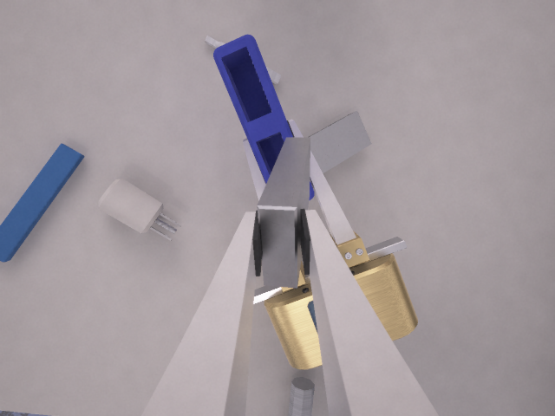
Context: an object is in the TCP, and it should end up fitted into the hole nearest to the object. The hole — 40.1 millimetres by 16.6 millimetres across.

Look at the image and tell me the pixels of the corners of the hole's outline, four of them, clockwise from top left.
(255, 141), (280, 131), (303, 190), (279, 199)

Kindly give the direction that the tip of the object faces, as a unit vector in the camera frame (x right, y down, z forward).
[0.15, -0.50, 0.85]

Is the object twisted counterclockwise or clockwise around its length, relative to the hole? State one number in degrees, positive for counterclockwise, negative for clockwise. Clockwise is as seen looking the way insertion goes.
-21

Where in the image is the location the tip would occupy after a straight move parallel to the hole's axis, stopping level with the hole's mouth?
(297, 165)

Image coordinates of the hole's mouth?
(279, 166)

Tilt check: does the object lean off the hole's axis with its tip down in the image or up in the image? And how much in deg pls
up, 18 deg

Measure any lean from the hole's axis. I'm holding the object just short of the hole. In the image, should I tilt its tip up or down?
Down

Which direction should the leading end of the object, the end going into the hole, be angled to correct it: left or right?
left

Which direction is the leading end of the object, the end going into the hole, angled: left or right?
right

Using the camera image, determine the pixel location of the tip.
(298, 167)

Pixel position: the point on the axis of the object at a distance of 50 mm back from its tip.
(288, 209)
